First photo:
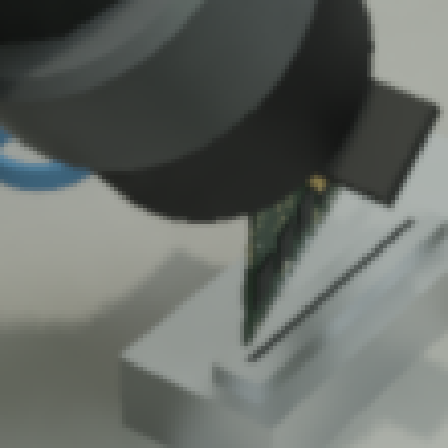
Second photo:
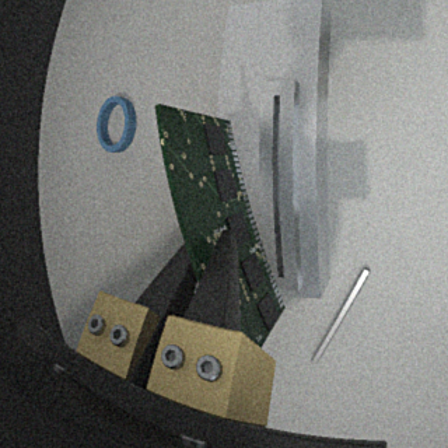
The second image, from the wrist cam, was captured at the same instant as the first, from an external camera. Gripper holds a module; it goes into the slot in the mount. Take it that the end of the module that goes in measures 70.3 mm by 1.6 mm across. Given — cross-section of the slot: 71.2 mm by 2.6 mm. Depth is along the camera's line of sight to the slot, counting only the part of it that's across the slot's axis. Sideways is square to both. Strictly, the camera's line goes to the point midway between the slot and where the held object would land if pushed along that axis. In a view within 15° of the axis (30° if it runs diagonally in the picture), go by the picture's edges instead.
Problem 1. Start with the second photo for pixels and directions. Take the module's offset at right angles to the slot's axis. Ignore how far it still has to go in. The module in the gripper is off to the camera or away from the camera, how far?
Away from the camera, 8 mm.

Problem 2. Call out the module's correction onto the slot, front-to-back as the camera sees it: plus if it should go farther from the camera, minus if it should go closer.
-8 mm

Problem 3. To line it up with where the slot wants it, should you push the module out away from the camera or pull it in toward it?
Pull in

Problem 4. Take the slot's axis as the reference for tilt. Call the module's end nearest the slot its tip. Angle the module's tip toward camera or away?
toward

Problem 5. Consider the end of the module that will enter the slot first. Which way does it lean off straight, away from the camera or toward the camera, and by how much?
Away from the camera, 2°

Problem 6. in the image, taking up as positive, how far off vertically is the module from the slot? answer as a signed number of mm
-7 mm

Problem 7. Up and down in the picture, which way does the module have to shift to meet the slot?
Up

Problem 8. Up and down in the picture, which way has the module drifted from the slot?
Down

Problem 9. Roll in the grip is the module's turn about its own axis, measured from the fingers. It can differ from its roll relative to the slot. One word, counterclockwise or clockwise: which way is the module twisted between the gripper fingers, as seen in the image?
counterclockwise

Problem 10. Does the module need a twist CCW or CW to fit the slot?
It needs a 15° twist CW.

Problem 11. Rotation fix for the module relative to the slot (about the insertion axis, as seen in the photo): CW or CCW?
CW
